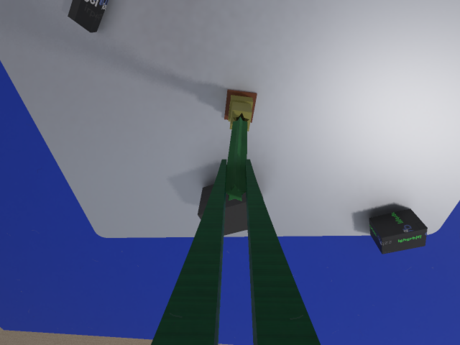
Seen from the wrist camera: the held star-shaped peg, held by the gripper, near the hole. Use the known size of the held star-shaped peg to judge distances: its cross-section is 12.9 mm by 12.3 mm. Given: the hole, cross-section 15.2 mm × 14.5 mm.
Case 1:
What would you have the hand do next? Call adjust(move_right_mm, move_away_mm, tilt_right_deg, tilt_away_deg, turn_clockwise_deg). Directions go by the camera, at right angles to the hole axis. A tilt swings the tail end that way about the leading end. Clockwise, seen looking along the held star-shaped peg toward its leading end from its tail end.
adjust(0.6, 0.1, 3, -1, 8)
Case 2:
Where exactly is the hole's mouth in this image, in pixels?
[240, 121]
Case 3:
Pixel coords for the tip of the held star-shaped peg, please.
[240, 123]
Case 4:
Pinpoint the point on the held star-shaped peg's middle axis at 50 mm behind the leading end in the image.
[237, 153]
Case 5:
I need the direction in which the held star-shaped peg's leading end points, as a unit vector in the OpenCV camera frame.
[0.07, -0.59, 0.80]
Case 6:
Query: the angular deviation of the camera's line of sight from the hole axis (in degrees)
22°
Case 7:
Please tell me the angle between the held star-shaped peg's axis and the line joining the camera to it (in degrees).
24°
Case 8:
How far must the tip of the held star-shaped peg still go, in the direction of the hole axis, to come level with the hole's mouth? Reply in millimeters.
5.9 mm
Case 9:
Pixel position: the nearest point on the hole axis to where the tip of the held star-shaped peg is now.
[240, 123]
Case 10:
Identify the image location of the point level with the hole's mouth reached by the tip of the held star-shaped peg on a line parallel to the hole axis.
[240, 121]
